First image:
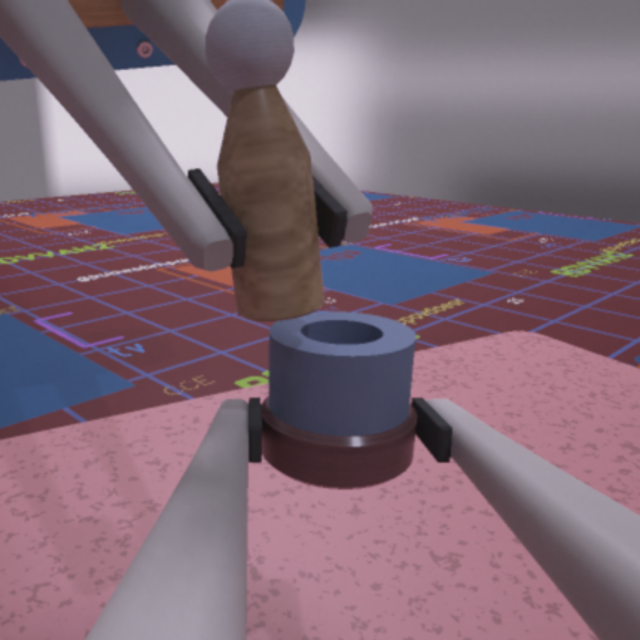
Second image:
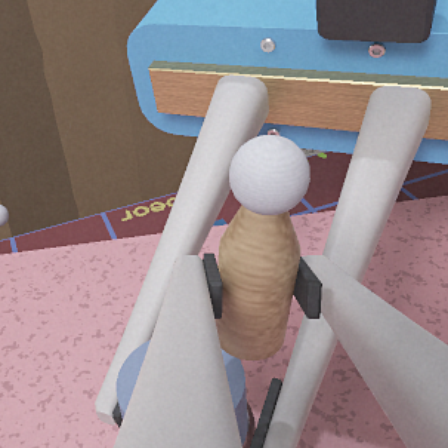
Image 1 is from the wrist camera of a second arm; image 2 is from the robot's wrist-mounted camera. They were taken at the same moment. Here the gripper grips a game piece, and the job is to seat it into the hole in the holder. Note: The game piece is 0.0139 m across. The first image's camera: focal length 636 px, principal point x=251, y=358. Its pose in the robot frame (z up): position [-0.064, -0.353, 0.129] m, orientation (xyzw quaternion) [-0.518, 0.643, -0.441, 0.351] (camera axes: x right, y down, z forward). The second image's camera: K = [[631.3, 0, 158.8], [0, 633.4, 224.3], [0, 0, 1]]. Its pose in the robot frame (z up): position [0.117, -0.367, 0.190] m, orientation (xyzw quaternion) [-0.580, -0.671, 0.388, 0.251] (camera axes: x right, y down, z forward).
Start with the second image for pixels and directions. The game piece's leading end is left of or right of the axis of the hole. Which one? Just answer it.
right

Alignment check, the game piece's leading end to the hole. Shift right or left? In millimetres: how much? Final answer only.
left, 14.3 mm

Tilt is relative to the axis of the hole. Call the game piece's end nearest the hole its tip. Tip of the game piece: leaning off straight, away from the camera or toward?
Away

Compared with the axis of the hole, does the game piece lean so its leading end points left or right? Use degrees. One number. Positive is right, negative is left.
-6

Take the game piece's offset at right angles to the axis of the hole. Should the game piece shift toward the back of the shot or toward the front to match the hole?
Toward the front

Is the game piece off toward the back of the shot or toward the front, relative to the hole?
Toward the back
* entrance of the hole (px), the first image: x=341, y=331
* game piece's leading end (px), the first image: x=281, y=309
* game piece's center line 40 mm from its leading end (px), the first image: x=247, y=31
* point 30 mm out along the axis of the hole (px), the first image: x=350, y=153
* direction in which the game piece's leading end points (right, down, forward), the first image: [0.13, 0.94, 0.32]
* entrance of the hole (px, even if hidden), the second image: x=180, y=379
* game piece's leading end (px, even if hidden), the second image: x=248, y=333
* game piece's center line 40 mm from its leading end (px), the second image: x=270, y=164
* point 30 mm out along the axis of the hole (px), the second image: x=162, y=263
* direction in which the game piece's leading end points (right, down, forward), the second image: [0.01, 0.76, 0.65]
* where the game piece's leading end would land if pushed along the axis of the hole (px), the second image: x=249, y=356
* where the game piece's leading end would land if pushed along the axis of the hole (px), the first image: x=280, y=349
